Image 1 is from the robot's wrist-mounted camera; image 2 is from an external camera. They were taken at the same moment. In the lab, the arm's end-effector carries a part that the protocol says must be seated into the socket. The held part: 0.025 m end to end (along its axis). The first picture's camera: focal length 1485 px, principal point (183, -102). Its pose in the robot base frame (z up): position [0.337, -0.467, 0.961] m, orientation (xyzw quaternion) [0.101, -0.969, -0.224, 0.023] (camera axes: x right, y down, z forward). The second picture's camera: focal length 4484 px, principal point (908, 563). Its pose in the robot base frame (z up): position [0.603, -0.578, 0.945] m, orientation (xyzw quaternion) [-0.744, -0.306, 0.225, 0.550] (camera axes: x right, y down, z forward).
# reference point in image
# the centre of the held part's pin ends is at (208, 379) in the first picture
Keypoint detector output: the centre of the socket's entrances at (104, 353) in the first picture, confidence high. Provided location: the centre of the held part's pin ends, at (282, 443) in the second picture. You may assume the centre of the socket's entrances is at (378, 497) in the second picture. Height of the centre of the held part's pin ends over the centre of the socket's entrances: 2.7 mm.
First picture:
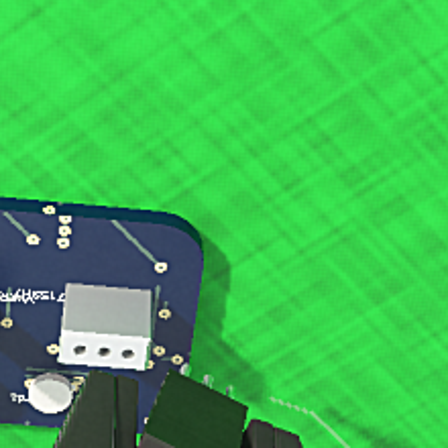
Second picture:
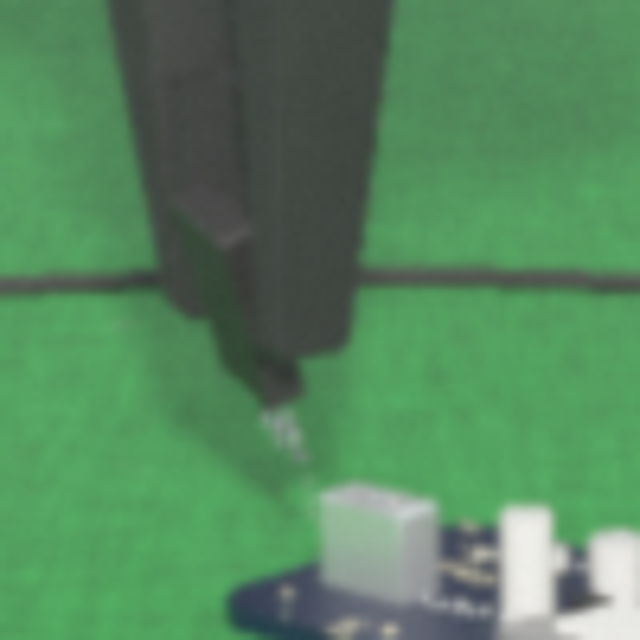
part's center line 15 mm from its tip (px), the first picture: (192, 432)
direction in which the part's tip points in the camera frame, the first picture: [0.11, -0.01, 0.99]
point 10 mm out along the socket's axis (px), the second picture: (374, 380)
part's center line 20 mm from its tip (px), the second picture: (227, 256)
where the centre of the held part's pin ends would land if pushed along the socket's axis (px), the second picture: (284, 475)
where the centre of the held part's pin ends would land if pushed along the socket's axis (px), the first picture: (208, 360)
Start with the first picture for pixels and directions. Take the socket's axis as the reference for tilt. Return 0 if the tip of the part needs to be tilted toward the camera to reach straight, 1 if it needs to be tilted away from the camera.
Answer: 0
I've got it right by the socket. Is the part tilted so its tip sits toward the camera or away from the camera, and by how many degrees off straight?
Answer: Tip away from the camera, 25°
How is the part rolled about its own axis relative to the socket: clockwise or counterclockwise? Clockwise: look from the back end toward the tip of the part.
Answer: clockwise
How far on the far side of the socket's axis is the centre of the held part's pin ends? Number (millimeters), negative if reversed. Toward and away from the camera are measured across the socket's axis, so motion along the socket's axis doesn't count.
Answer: 0.7
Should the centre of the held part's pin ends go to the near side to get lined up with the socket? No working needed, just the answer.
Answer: yes
